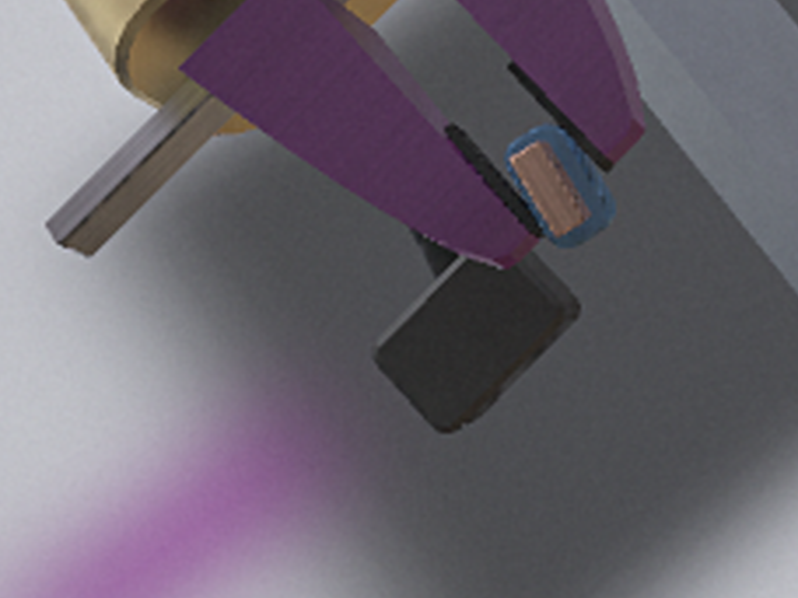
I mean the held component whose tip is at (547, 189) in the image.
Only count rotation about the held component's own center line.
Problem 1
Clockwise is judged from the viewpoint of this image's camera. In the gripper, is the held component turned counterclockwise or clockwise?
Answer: Clockwise

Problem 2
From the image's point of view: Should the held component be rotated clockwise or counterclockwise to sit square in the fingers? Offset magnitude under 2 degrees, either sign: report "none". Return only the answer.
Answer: Counterclockwise

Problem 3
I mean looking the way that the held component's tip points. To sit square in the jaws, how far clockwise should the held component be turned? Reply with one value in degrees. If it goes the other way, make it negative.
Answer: 13.4

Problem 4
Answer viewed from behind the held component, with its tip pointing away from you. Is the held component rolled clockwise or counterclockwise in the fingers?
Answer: Counterclockwise

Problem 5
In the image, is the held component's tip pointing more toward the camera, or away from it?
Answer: Toward
